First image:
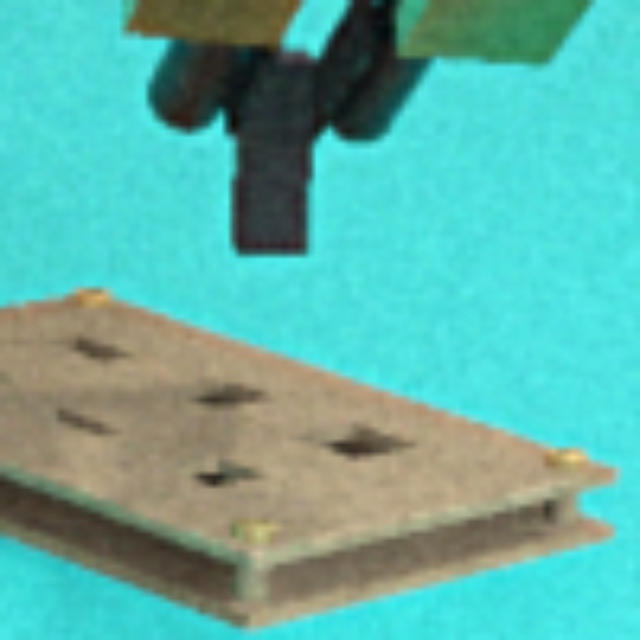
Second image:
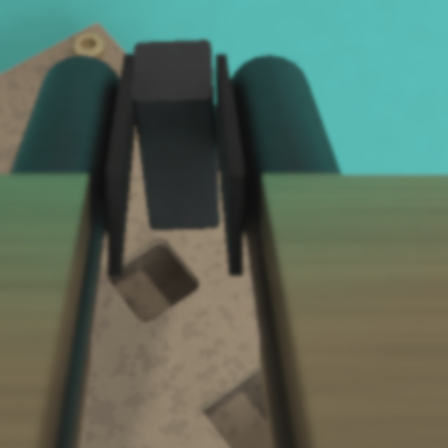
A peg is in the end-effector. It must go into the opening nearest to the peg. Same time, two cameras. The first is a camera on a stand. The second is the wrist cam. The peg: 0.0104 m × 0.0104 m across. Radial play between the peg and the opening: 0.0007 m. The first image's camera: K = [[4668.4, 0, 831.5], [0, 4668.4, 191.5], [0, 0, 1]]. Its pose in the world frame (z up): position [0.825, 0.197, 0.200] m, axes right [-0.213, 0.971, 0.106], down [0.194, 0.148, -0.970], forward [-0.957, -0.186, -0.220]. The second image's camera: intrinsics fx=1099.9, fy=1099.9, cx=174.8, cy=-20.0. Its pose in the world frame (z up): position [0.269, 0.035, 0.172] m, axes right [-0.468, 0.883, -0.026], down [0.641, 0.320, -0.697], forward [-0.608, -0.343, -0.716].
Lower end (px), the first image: (268, 249)
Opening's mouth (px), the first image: (220, 393)
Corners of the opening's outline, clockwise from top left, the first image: (162, 389), (221, 378), (277, 397), (219, 409)
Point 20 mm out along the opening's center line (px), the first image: (230, 262)
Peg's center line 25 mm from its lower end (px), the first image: (275, 81)
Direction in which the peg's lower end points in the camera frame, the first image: [-0.06, 0.98, 0.19]
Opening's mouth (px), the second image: (152, 278)
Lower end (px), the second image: (184, 200)
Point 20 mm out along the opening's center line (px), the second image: (147, 211)
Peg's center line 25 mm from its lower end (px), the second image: (174, 89)
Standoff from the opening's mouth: 22.0 mm
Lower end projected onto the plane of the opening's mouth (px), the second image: (186, 275)
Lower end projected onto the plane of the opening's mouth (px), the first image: (257, 393)
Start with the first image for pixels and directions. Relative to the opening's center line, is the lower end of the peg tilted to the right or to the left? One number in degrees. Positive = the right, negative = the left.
2
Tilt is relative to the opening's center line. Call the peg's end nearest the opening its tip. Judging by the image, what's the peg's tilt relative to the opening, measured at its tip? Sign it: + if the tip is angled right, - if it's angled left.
2°
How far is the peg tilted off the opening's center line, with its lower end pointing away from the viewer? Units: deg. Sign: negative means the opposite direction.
-2
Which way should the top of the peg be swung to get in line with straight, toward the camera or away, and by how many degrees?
Toward the camera, 2°
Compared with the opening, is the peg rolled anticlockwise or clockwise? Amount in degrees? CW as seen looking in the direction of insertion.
Clockwise, 36 degrees
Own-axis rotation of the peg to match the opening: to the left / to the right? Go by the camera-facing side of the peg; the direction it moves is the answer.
Right
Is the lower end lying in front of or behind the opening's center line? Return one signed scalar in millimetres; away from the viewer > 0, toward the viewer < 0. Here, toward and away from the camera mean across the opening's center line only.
1.5
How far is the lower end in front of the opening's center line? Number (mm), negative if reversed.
-1.5
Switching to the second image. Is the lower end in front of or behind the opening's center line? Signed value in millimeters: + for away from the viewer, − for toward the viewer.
0.2
